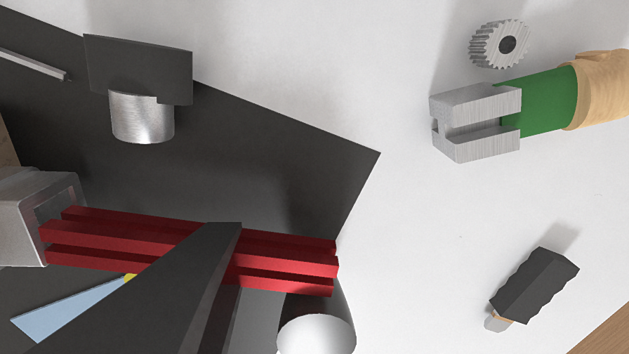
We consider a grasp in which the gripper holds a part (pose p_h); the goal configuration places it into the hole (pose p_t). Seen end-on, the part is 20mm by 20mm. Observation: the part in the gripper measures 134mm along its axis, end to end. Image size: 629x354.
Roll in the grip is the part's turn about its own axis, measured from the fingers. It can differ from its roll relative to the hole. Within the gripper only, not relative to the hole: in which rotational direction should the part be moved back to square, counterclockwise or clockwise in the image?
Clockwise

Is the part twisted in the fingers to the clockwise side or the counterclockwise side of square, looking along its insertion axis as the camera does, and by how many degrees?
the counterclockwise side, 11 degrees

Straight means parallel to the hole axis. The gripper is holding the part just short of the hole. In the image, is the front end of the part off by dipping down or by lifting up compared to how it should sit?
up

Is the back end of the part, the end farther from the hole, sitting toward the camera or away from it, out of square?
Away from it

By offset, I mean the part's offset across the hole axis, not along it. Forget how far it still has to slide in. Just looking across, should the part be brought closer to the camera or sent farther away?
farther away

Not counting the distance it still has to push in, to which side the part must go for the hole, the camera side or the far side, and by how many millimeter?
To the far side, 1 mm.

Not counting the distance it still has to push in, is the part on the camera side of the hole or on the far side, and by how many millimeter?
On the camera side, 1 mm.

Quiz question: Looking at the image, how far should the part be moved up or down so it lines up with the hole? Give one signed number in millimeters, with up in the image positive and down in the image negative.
+8 mm

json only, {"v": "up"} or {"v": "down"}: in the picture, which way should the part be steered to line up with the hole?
{"v": "up"}

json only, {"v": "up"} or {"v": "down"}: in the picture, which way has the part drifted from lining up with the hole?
{"v": "down"}
